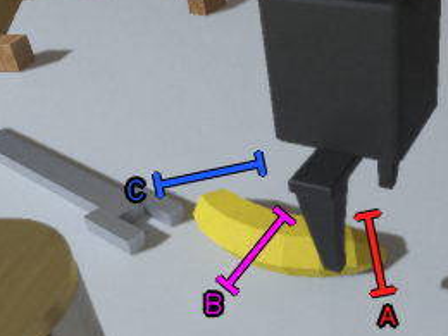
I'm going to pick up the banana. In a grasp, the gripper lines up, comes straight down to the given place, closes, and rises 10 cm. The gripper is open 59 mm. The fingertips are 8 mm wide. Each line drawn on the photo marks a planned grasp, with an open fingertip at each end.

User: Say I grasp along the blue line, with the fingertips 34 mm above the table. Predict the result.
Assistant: The fingers miss it, and close on air.
